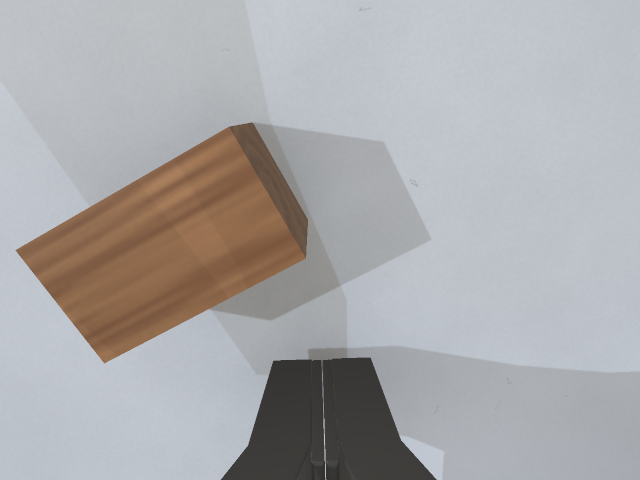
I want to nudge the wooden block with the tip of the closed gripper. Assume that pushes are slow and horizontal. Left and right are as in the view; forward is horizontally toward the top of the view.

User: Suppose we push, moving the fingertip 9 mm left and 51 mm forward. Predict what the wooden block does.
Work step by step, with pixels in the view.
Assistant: The push goes from [323, 396] to [280, 184].
In the view, it goes mostly up.
The center of mass is at [184, 232]. Projected to the push's height, it's at [192, 225].
The push's line passes right of the center of mass.
Pushing up, right of the center of mass, turns it counterclockwise.
Answer: It slides, and turns counterclockwise by about 50° (seen from above).

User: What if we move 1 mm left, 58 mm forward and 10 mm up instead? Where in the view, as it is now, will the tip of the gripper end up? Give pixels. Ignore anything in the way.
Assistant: [316, 152]
